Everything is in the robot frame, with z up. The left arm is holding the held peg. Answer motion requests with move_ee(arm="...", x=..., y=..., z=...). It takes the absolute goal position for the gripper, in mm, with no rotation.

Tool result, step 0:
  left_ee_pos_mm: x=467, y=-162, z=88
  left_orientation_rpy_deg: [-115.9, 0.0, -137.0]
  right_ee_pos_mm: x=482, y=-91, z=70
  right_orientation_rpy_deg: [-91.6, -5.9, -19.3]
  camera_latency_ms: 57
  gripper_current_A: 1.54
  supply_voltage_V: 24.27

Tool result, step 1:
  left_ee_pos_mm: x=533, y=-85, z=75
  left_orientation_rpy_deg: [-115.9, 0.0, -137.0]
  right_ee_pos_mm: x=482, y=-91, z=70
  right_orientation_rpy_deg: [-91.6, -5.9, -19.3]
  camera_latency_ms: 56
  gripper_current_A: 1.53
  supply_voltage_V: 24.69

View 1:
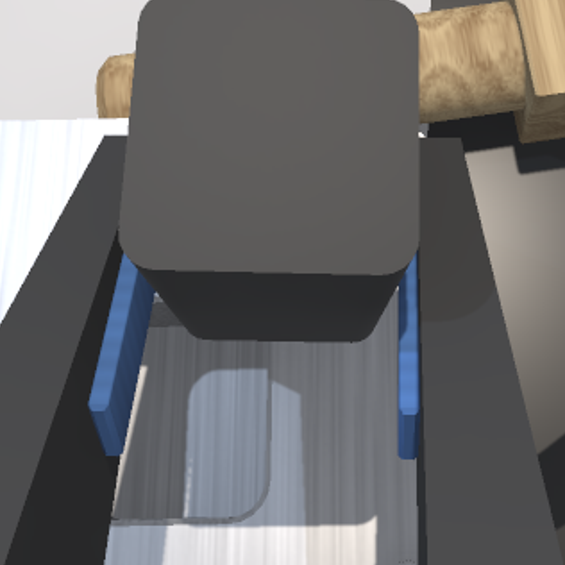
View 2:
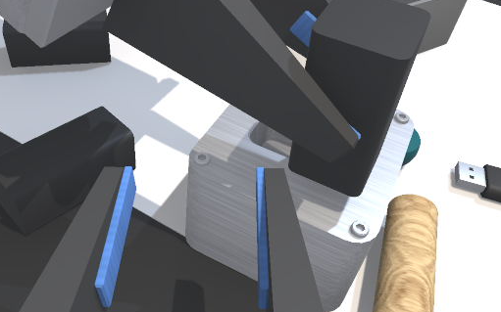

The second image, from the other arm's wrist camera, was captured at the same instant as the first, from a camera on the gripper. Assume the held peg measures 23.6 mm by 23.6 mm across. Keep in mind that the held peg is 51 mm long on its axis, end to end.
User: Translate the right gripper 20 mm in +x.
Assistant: move_ee(arm="right", x=502, y=-91, z=70)
